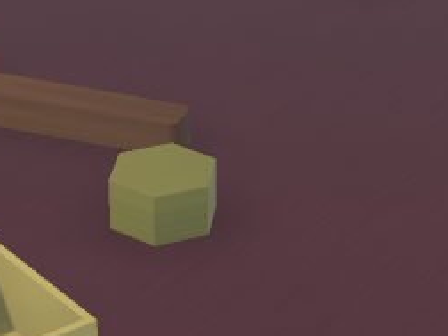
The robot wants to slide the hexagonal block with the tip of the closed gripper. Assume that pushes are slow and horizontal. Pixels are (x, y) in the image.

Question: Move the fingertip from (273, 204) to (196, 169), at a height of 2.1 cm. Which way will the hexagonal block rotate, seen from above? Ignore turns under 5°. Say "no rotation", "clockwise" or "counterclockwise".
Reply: counterclockwise
